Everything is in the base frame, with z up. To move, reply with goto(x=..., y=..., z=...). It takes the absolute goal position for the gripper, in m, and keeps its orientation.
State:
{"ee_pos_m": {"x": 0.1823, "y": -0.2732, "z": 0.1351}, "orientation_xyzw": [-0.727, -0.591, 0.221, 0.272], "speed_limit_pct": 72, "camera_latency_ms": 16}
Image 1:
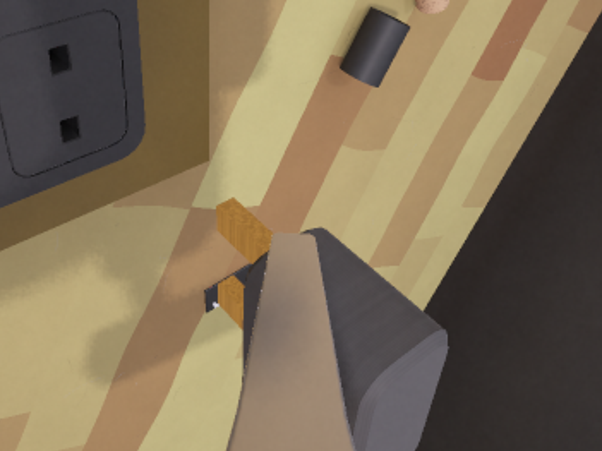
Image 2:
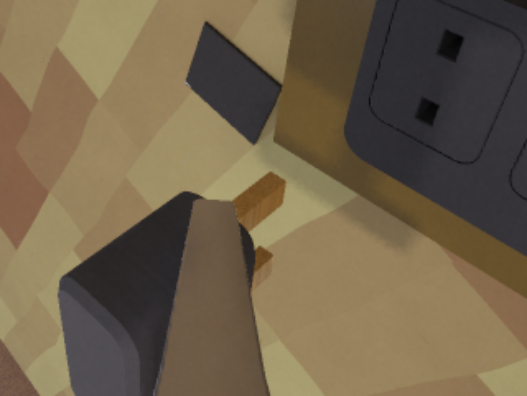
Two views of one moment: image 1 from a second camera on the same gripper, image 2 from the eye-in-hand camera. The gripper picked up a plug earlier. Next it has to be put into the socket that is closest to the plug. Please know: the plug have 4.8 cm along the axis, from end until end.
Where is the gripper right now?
{"x": 0.1823, "y": -0.2732, "z": 0.1351}

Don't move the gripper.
goto(x=0.1823, y=-0.2732, z=0.1351)

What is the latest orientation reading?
[-0.727, -0.591, 0.221, 0.272]

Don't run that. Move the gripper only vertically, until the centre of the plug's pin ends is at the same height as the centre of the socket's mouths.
goto(x=0.1823, y=-0.2732, z=0.0639)
